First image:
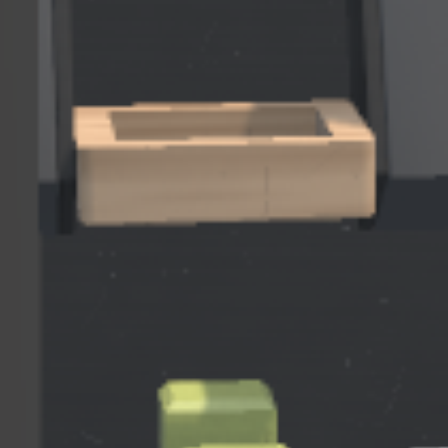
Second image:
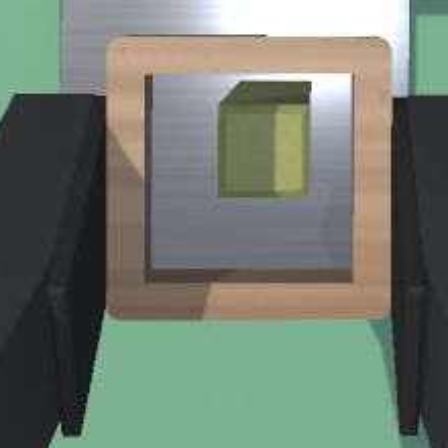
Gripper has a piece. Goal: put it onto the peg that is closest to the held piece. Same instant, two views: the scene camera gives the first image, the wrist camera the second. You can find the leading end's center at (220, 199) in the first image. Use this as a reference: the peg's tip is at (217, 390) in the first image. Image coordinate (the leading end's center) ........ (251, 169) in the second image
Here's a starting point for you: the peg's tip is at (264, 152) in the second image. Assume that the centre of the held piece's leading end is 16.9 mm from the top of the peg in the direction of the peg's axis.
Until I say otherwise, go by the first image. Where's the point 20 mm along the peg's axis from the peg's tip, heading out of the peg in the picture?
(213, 163)
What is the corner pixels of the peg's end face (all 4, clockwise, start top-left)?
(168, 382), (259, 380), (265, 398), (173, 400)
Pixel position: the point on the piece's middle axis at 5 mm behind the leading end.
(219, 141)
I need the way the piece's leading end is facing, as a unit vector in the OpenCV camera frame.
[0.00, 0.98, 0.22]
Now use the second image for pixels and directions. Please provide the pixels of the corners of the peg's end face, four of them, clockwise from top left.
(225, 113), (302, 114), (302, 190), (225, 190)
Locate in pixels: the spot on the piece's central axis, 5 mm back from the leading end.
(250, 176)
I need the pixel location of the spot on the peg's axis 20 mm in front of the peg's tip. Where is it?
(256, 175)
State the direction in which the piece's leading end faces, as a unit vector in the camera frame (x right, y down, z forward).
[-0.04, -0.01, 1.00]
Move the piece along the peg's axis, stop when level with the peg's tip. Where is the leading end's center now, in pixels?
(258, 150)
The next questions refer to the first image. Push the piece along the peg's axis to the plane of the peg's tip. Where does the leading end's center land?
(223, 390)
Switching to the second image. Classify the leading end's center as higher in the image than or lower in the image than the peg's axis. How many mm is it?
higher, 0.1 mm
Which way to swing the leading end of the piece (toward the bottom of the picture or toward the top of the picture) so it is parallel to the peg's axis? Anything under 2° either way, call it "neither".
neither
